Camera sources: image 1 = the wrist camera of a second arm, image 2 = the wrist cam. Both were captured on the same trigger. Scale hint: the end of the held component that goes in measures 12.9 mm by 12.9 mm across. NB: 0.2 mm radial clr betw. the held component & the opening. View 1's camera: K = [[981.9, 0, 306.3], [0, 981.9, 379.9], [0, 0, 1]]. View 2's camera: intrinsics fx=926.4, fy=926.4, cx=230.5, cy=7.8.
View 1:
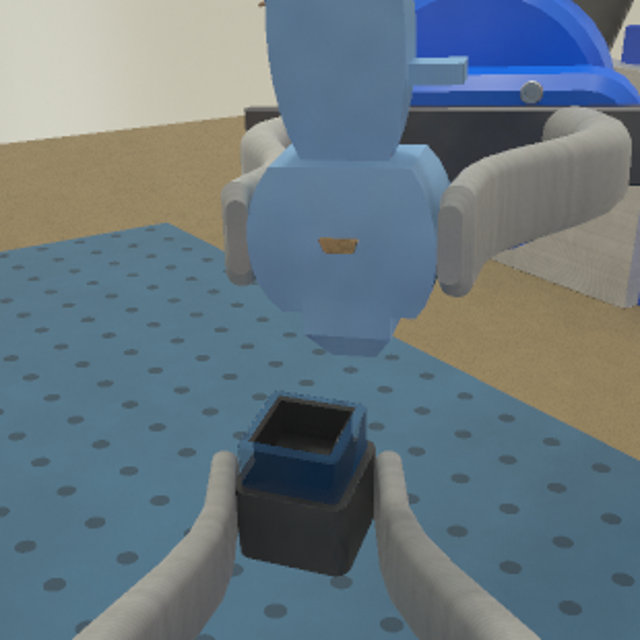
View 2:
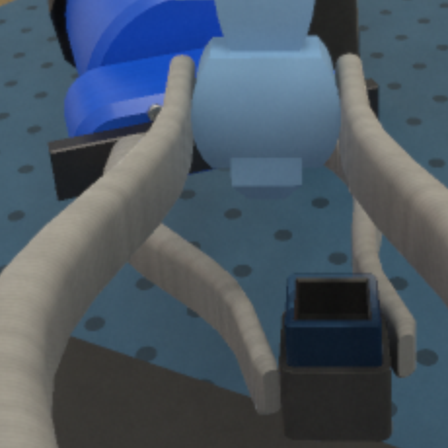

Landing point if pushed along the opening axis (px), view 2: [271, 284]
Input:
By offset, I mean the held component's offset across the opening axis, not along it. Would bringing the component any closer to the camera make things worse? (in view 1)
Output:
Yes
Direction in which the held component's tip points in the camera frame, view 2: [0.02, 0.95, 0.31]
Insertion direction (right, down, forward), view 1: [0.05, 0.84, 0.54]
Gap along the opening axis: 2.0 cm
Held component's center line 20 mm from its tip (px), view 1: [352, 221]
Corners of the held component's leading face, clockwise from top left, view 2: [248, 182], [283, 182], [284, 199], [248, 199]
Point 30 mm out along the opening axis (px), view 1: [293, 266]
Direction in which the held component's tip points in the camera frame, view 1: [0.08, 0.87, 0.49]
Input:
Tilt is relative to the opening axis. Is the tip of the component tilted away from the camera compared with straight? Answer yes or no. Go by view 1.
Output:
no
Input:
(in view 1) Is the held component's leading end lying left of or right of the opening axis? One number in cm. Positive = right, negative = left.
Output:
1.0
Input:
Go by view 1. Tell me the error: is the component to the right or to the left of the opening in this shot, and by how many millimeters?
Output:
To the right, 10 millimeters
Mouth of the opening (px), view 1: [303, 424]
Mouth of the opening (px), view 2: [332, 297]
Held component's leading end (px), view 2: [266, 190]
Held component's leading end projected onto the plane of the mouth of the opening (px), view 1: [361, 452]
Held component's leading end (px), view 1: [359, 345]
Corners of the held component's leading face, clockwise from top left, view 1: [342, 333], [385, 336], [375, 357], [331, 354]
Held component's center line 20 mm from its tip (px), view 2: [265, 95]
